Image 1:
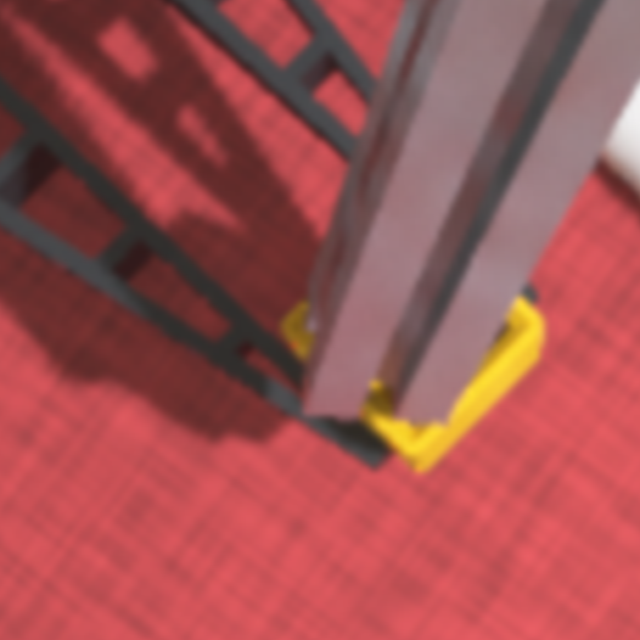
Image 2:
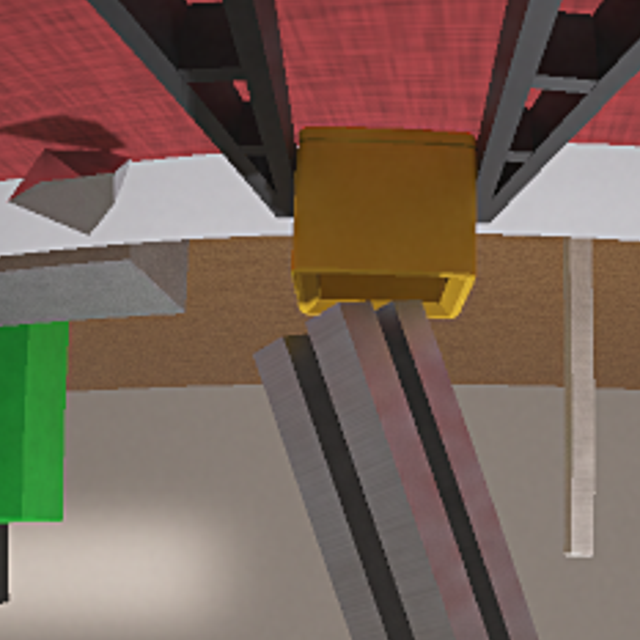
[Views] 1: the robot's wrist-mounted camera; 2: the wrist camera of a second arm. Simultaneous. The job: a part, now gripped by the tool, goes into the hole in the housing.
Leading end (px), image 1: (376, 353)
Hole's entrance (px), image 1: (411, 324)
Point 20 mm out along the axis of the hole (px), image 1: (403, 297)
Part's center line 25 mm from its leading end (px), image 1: (411, 273)
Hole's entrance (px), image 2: (381, 296)
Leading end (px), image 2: (337, 326)
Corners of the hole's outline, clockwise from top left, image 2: (314, 277), (452, 281), (439, 314), (318, 310)
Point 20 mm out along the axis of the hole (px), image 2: (377, 418)
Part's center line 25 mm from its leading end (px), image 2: (388, 472)
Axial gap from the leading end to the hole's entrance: 5 mm
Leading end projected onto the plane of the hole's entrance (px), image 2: (338, 295)
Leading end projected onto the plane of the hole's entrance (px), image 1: (379, 359)

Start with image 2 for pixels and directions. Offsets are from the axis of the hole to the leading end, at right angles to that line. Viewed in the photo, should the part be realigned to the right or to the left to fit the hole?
Right

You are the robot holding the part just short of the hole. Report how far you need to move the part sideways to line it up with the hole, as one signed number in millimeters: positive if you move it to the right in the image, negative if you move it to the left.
+7 mm

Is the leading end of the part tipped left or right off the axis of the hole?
Left
